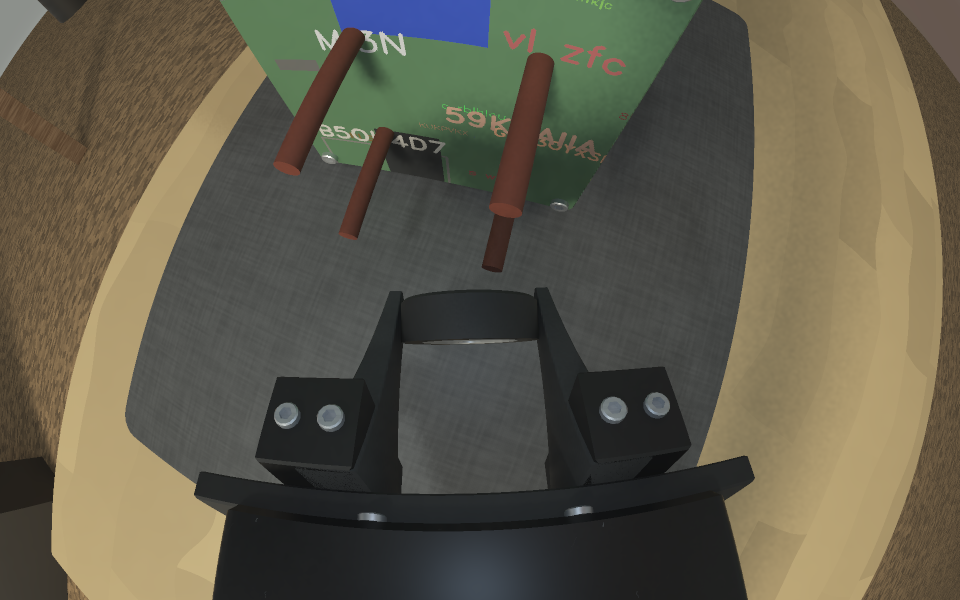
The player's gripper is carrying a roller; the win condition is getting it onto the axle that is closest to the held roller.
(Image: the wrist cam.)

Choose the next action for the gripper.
Swing the roller's rear end 15.1° left, pivoting on its leading end. Move the roller 4 mm right and 5 mm away from the camera. Then push it straight on.

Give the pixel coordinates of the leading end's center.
(468, 300)

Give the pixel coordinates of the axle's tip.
(491, 269)

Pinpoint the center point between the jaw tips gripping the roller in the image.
(468, 300)

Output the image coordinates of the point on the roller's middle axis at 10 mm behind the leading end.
(469, 338)

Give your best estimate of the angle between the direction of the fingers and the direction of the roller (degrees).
36.6°

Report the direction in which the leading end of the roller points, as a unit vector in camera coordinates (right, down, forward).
[-0.03, -0.99, 0.15]

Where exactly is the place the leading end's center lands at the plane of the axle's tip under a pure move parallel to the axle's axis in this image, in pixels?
(478, 261)

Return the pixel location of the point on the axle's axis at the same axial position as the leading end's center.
(482, 307)
